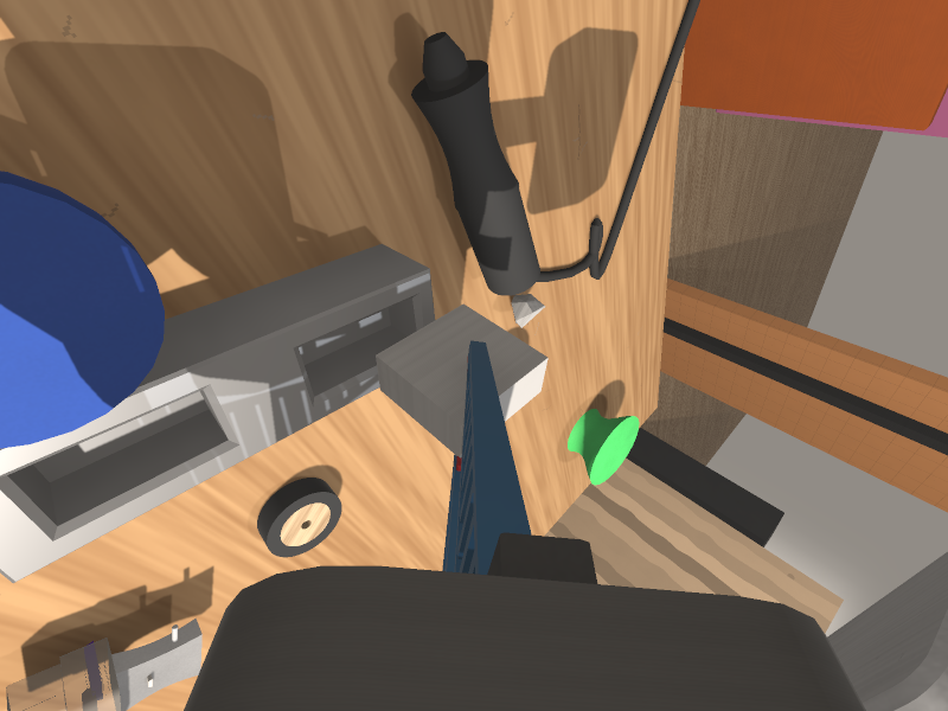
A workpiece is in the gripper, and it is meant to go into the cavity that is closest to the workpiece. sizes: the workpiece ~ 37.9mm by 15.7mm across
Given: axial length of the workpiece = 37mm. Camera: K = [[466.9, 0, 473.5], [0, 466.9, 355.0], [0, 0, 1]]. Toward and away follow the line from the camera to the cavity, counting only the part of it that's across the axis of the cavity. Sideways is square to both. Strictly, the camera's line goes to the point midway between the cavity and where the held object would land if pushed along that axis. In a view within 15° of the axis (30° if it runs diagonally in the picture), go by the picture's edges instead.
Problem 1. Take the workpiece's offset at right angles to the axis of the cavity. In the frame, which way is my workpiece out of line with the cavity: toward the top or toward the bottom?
top
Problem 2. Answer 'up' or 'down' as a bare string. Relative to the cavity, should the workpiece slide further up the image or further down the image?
down
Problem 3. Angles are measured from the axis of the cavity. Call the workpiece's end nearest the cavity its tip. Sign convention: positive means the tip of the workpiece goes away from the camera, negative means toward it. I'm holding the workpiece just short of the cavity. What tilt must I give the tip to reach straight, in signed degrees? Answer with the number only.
9
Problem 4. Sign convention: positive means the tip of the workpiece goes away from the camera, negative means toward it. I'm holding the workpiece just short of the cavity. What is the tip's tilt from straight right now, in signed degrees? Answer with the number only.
-9
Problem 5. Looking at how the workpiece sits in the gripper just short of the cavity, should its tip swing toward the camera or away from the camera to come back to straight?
Its tip should swing 9° away from the camera.
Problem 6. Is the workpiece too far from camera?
Yes
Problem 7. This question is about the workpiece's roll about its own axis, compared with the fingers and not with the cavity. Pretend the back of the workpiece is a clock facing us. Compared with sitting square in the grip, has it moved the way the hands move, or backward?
It has moved backward, 8°.
